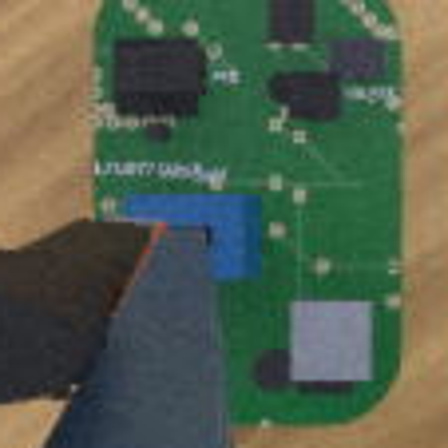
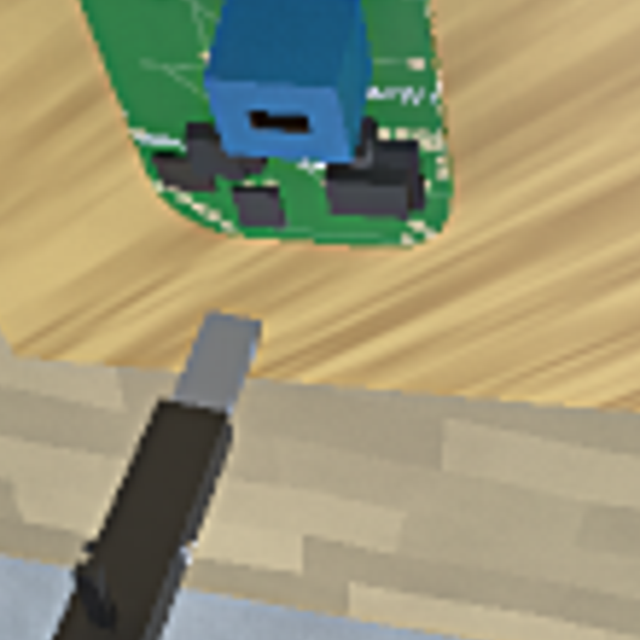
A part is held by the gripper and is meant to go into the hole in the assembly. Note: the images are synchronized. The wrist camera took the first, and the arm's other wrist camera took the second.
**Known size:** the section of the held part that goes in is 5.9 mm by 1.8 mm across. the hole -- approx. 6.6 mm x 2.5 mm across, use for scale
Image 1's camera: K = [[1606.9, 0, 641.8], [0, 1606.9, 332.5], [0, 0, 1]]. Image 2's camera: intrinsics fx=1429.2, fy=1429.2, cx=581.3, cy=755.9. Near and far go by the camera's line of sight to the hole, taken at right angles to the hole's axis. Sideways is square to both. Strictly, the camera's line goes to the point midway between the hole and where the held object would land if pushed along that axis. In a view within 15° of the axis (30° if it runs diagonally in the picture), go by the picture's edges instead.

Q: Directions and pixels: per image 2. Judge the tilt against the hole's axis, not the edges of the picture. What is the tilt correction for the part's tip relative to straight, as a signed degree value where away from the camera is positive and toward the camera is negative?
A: -5°
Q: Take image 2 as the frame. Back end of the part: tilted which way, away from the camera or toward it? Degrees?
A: Toward the camera, 5°
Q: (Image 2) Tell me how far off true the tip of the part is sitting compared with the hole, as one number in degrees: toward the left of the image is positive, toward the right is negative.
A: -6°
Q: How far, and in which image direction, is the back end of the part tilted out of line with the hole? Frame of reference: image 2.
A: 6° to the left
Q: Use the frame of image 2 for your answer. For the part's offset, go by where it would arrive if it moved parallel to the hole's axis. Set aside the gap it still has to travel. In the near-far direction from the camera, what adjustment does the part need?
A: Move it nearer the camera.
